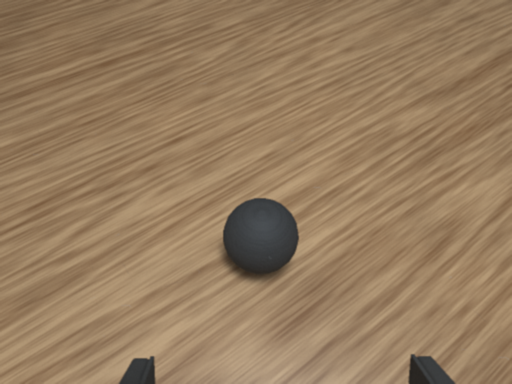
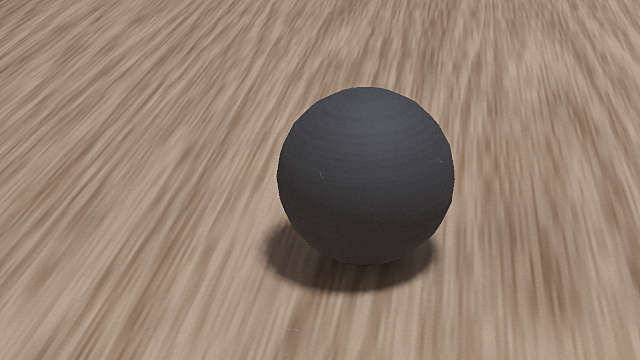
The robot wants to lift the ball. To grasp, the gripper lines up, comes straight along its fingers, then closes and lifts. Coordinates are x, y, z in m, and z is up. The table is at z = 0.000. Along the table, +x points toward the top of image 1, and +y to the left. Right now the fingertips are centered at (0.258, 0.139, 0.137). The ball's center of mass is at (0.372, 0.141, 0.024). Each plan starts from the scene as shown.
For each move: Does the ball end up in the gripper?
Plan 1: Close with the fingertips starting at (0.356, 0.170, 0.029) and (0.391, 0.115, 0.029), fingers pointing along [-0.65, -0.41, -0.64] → Yes.
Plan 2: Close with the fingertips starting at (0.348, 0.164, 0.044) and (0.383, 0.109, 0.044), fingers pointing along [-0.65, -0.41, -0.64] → No.
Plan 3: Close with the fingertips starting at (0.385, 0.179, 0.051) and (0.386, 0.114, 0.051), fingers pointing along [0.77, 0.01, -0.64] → No.
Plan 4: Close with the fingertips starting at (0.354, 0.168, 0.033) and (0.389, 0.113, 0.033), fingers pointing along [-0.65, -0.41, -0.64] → Yes.
